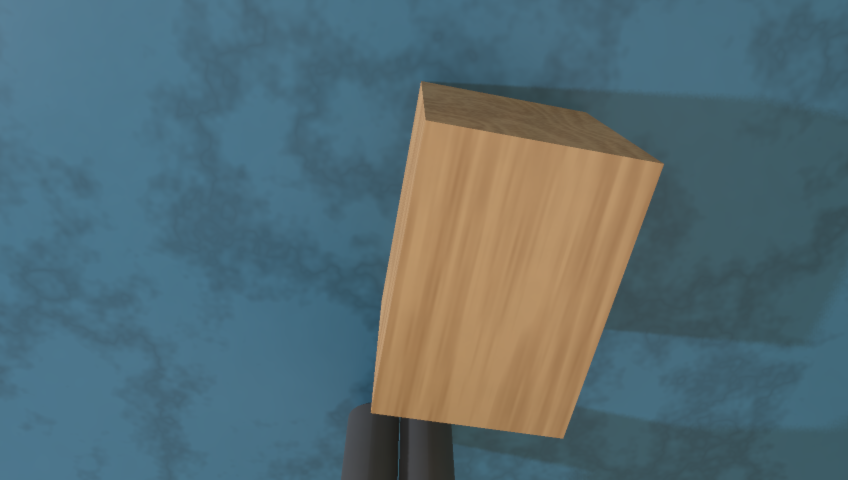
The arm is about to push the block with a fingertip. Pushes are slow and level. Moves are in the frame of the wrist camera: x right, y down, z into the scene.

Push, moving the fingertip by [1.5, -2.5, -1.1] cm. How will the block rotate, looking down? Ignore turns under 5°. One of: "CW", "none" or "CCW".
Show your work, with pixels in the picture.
The push goes from [399, 420] to [477, 307].
In the picture, it goes mostly up.
The center of mass is at [487, 249]. Projected to the push's height, it's at [479, 221].
The push's line passes right of the center of mass.
Pushing up, right of the center of mass, turns it counterclockwise.
Answer: CCW
